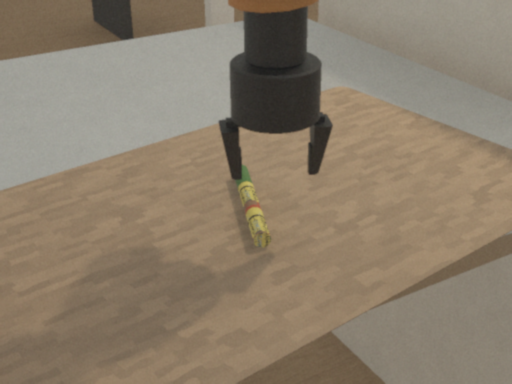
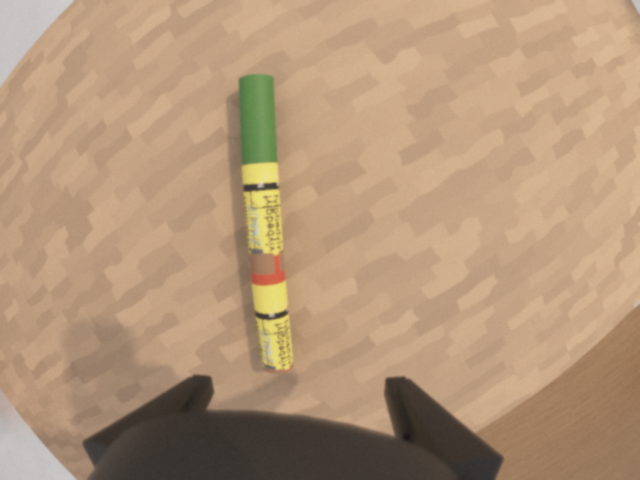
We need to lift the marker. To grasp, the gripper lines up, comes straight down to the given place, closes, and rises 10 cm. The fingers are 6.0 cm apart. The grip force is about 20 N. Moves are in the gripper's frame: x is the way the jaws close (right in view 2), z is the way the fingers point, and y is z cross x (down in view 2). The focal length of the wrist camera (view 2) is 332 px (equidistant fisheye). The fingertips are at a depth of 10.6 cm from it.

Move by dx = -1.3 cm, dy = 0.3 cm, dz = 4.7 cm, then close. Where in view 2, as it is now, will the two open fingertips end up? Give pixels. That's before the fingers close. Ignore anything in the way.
(216, 334) and (339, 336)

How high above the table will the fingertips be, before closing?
1.4 cm

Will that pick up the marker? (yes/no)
no
